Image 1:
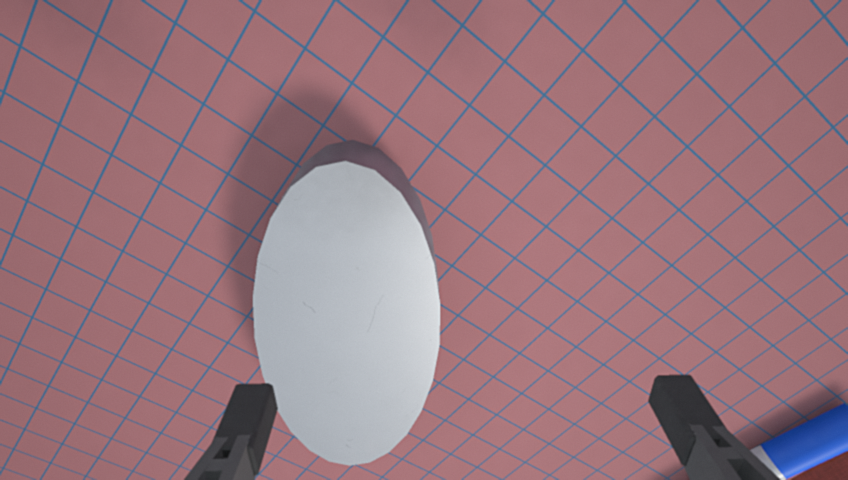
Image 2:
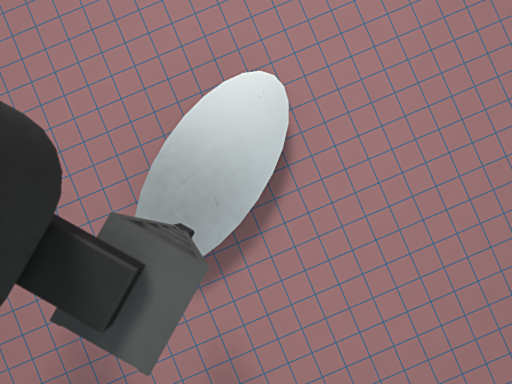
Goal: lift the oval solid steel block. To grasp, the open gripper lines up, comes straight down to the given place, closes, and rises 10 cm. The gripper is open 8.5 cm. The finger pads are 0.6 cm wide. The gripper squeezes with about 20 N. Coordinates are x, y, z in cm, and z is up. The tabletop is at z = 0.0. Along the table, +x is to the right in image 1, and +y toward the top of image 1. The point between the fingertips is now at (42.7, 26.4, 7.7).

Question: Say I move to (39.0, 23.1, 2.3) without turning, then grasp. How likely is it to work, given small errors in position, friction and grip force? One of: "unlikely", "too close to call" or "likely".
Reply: unlikely

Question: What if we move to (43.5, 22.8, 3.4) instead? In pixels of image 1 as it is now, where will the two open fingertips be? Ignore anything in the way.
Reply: (347, 376) and (599, 371)

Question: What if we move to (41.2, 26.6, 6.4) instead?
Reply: (227, 352) and (573, 345)

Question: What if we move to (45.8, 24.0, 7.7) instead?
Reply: (415, 463) and (751, 455)

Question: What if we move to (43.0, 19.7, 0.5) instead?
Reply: (349, 380) and (552, 375)
